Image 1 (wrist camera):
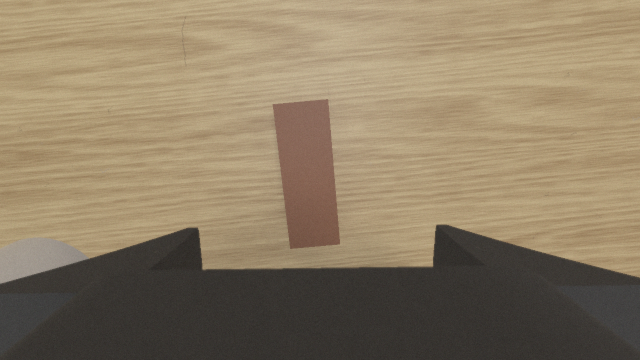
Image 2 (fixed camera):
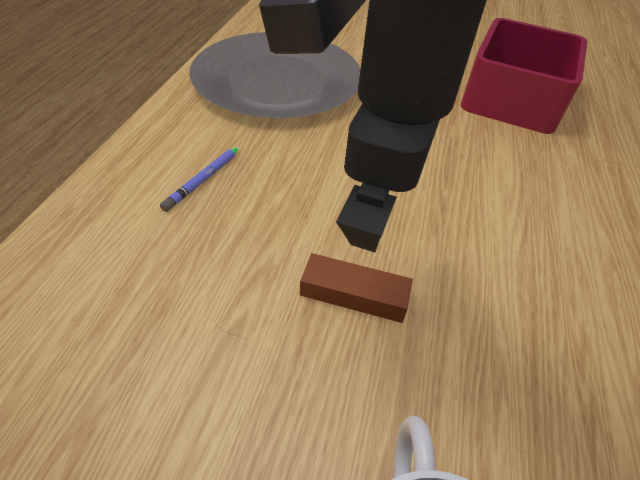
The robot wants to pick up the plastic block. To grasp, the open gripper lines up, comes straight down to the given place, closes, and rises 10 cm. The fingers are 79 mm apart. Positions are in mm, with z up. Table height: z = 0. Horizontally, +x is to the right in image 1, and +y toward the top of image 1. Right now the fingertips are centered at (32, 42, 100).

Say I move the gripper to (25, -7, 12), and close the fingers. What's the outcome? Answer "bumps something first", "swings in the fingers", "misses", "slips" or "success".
misses

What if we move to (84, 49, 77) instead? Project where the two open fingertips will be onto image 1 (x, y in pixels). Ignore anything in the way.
(350, 205) and (546, 203)

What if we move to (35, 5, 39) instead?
(250, 262) and (396, 260)

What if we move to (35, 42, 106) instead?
(204, 255) and (451, 252)

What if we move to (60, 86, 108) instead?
(278, 115) and (555, 113)

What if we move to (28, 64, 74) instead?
(209, 168) and (407, 166)

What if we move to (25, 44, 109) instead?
(167, 254) and (422, 251)

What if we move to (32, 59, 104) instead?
(191, 203) and (442, 200)
